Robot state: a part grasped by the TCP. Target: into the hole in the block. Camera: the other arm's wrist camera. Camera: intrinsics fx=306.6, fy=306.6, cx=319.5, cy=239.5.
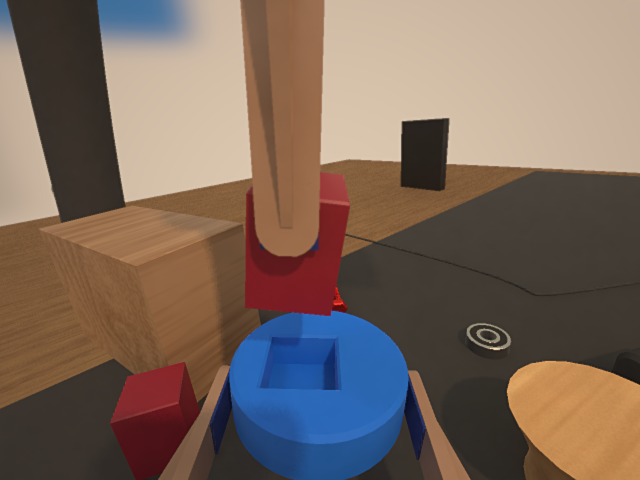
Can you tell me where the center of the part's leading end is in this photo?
(291, 287)
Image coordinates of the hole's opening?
(301, 358)
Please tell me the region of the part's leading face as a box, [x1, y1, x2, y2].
[247, 264, 328, 316]
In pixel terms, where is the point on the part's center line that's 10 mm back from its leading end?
(294, 263)
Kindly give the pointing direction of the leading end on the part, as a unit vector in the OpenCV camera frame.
[-0.12, 0.88, 0.46]
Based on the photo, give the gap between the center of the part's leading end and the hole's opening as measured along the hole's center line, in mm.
31 mm
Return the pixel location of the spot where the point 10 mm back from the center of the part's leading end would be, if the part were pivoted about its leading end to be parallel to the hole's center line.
(291, 261)
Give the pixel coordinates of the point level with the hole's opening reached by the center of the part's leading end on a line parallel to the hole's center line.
(292, 358)
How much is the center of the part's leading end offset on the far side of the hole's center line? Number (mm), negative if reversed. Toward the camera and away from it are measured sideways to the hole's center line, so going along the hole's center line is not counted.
0
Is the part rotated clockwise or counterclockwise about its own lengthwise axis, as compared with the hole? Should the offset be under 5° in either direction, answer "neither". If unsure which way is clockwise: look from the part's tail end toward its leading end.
neither
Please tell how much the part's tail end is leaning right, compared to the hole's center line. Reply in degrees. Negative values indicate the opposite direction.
+5
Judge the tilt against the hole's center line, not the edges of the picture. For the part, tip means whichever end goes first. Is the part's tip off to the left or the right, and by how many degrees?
The left, 5°
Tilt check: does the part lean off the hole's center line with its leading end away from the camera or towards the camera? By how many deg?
Away, 8°
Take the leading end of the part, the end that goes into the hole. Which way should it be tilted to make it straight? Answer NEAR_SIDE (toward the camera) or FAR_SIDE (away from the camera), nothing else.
NEAR_SIDE
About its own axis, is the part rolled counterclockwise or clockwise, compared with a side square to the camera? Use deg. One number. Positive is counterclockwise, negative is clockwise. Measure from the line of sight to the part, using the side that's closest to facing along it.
-2
